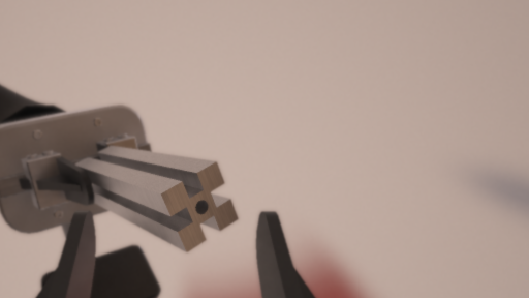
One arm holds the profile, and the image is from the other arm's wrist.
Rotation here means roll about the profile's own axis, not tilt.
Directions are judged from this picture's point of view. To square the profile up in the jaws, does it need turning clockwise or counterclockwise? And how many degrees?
13 degrees clockwise
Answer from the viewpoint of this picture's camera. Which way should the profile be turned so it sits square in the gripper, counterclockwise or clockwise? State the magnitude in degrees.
13 degrees clockwise
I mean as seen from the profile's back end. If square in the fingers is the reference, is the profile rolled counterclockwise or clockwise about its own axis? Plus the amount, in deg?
13 degrees clockwise
